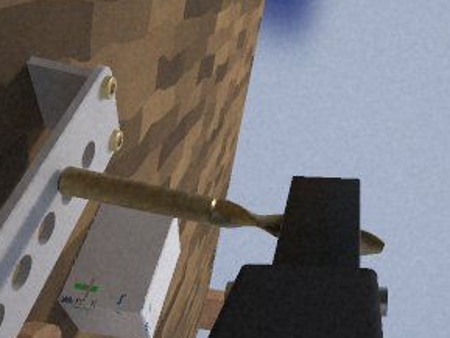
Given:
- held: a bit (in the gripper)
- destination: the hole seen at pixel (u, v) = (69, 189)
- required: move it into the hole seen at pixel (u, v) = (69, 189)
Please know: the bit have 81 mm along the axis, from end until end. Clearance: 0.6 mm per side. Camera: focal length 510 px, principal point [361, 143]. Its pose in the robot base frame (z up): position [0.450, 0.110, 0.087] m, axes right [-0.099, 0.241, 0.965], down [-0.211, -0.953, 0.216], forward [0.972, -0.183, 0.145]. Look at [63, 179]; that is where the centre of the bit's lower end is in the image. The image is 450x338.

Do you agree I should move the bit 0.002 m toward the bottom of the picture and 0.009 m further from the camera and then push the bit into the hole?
Yes. It's already straight, so go ahead.

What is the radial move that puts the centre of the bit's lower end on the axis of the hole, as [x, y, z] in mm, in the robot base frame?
[7.4, -5.3, 0.0]

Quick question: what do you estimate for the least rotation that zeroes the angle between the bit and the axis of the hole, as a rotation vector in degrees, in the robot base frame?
[-1, 0, 0]

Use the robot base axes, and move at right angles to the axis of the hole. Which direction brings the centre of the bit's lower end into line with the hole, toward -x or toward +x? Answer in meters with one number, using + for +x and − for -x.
0.007
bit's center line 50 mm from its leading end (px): [266, 222]
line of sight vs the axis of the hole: 70°
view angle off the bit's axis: 71°
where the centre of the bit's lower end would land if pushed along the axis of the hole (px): [58, 178]
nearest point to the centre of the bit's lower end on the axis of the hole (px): [73, 190]
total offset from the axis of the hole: 0.009 m
